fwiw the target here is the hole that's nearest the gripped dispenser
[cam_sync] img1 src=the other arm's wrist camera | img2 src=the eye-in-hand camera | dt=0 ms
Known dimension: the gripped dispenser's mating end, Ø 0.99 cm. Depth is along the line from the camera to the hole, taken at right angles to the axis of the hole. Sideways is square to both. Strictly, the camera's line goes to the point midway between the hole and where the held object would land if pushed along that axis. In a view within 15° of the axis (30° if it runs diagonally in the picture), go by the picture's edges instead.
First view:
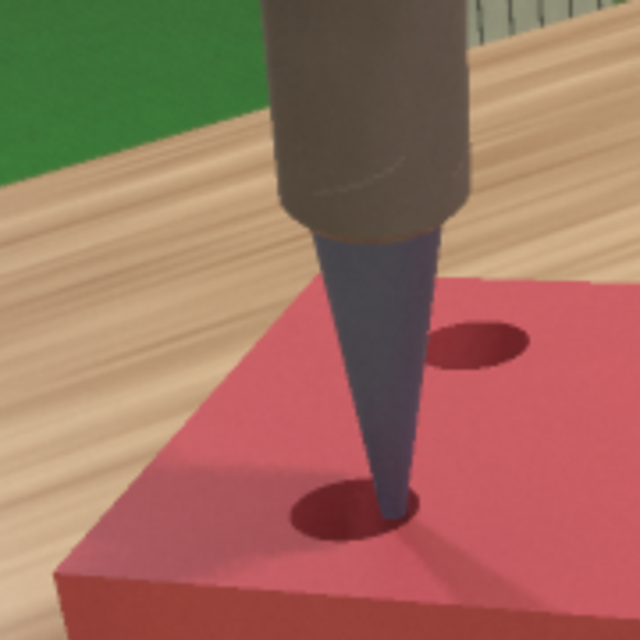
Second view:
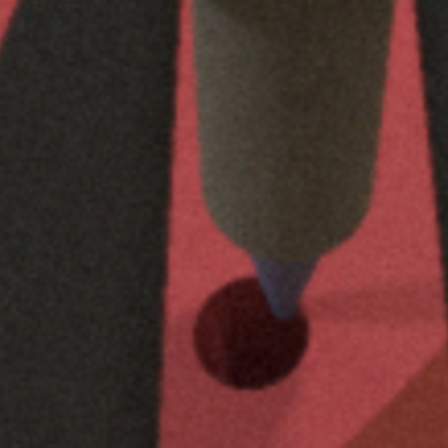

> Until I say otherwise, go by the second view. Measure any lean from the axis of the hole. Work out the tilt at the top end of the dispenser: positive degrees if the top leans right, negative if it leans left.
+8°
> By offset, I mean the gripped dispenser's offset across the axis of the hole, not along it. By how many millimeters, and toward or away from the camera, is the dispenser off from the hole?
0.8 mm away from the camera.
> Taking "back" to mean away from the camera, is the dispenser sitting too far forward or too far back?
too far back
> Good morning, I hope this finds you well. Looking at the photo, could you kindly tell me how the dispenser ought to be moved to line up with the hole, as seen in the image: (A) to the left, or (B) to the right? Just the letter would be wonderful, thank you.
A
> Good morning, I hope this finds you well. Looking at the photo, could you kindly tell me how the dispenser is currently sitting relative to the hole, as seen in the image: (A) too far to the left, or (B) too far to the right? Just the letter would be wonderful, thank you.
B
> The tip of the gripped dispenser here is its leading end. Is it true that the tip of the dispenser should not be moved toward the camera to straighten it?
No
